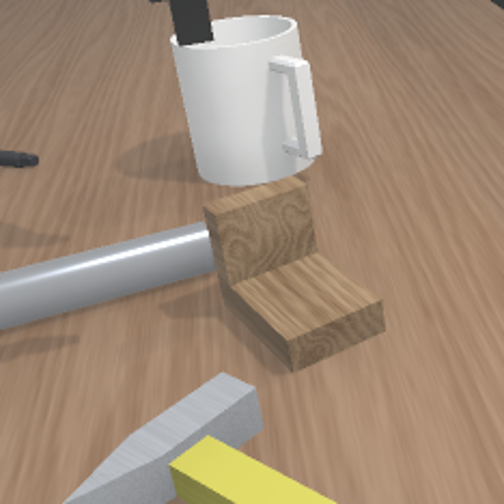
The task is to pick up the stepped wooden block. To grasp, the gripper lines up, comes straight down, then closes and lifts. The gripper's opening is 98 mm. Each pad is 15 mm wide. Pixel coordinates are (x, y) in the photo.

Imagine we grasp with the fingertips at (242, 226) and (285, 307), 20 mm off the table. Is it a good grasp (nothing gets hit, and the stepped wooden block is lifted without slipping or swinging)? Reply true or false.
true
